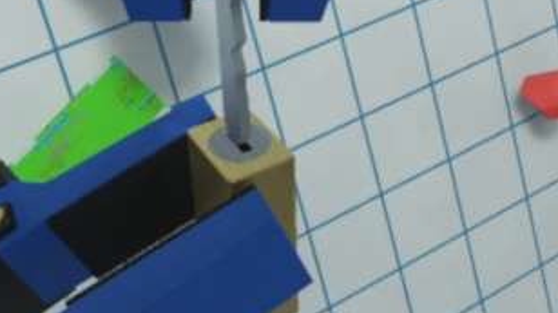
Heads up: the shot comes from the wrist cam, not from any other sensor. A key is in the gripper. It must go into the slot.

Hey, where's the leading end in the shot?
[238, 140]
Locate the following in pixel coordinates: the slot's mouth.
[239, 142]
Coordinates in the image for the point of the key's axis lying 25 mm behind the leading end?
[230, 16]
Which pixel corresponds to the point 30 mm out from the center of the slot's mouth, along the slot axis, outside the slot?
[231, 11]
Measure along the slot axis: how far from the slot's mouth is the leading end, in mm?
13.6 mm
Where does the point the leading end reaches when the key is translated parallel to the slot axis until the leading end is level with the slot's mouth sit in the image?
[242, 200]
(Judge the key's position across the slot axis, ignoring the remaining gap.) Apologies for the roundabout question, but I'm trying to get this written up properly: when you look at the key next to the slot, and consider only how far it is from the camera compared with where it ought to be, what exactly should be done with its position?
Move it farther from the camera
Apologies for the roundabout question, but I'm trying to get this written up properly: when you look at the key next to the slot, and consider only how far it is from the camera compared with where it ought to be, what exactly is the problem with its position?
It's too close to the camera
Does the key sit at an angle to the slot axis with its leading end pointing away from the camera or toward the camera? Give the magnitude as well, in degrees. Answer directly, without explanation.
0°
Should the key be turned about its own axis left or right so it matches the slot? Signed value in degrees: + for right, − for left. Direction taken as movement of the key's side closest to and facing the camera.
0
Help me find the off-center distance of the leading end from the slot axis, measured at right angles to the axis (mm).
17.3 mm
